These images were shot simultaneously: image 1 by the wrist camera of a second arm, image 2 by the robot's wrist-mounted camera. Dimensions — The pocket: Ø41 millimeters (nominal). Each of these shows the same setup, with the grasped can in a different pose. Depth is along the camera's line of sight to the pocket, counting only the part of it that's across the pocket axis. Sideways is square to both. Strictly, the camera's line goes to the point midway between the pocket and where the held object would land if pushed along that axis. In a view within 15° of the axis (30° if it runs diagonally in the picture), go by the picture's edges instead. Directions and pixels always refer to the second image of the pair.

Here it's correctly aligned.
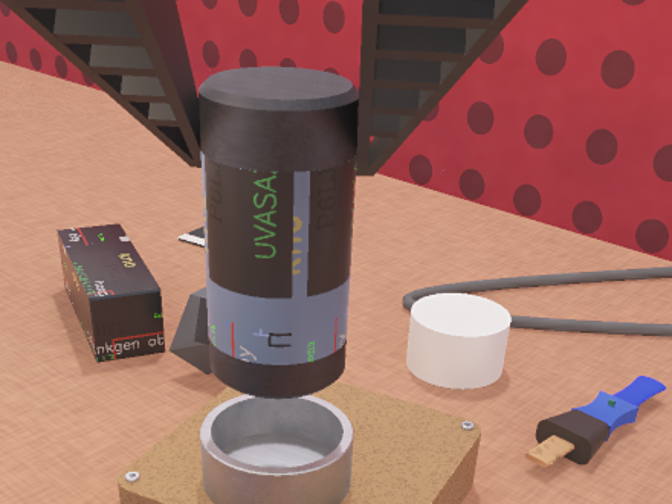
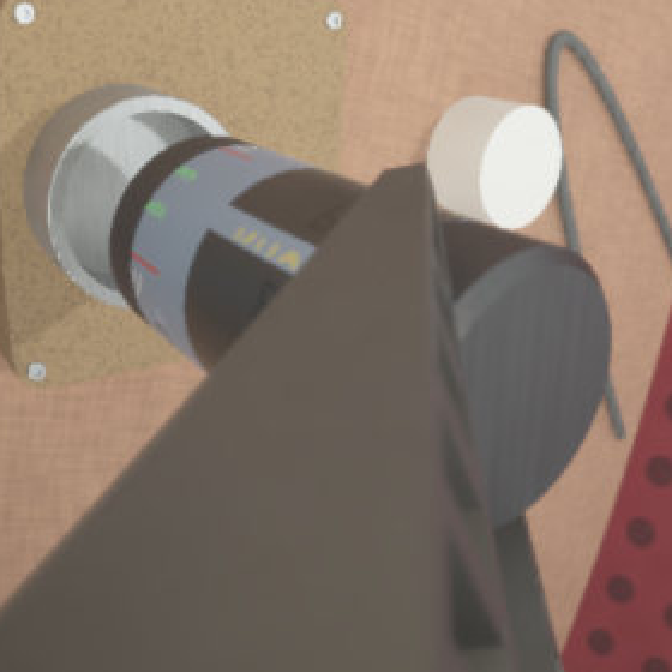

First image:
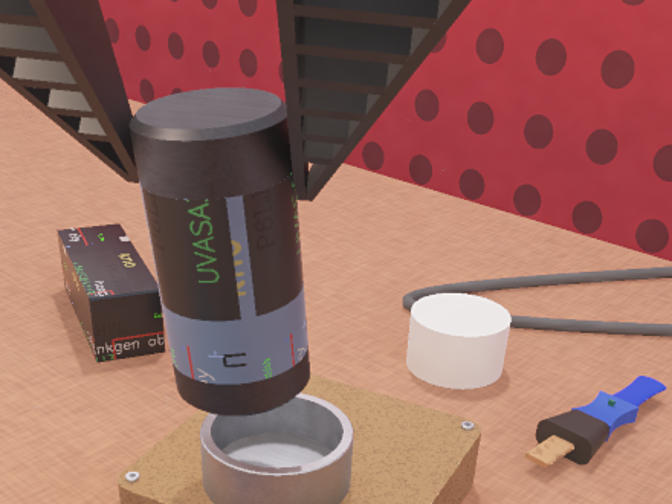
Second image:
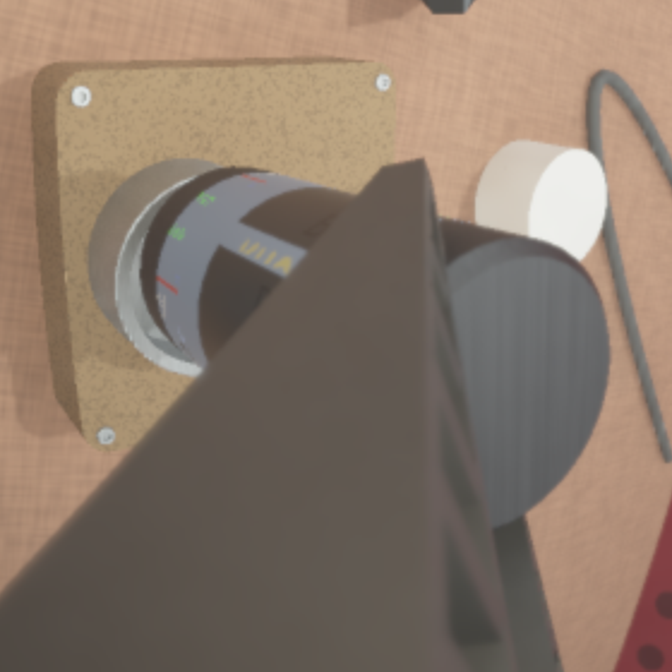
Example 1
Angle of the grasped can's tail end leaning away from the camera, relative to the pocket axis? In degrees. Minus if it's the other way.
-5.6

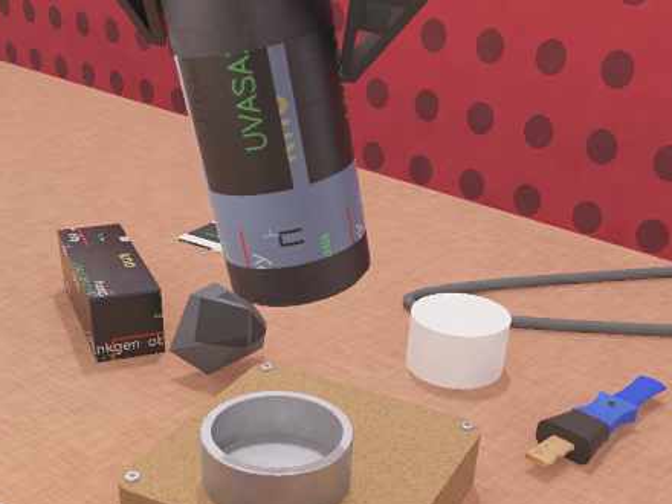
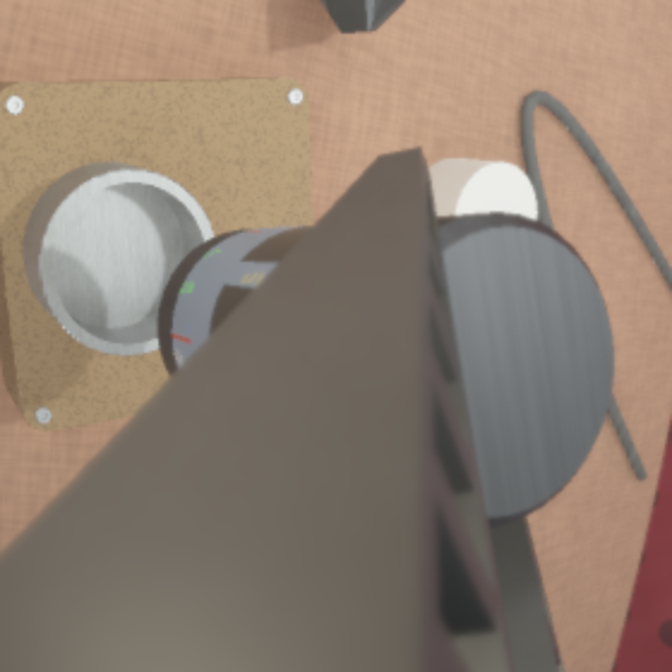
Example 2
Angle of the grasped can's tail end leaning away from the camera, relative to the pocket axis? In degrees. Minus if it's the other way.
-10.3
